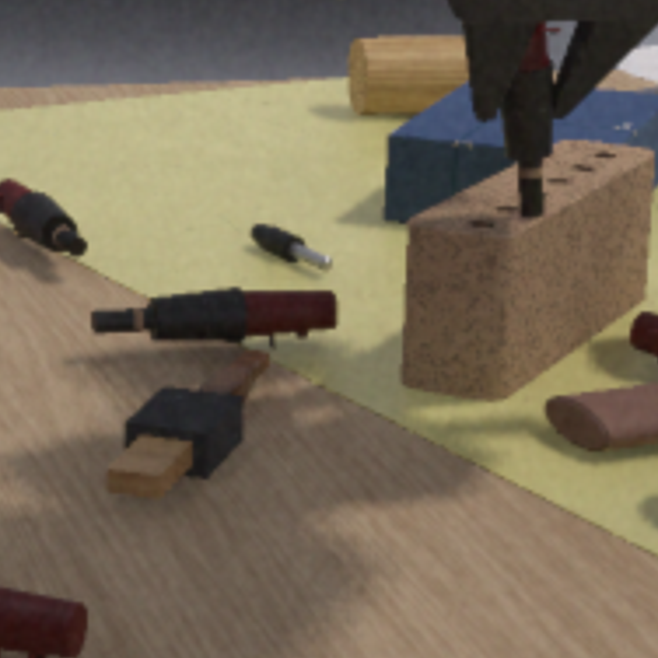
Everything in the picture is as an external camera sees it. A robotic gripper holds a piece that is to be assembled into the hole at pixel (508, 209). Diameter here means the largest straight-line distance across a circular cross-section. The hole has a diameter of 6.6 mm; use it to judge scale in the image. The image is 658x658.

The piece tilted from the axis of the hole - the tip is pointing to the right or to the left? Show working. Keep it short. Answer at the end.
Tip at (532, 214)
30 mm back along its center line: (525, 95)
If it were straight, that would be at (538, 91)
The difference has a component of 12.9 px to the left
At about 4.27 px/mm, that's 12.9 / 4.27 = 3.0 mm
Its tail end leans asin(3.0 / 30) = 6° that way, so its tip points to the right
So: right
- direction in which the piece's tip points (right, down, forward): [0.10, 0.95, 0.31]

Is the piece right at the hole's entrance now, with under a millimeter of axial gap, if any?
yes
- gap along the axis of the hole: 0.5 mm
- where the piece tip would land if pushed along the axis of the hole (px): (532, 216)
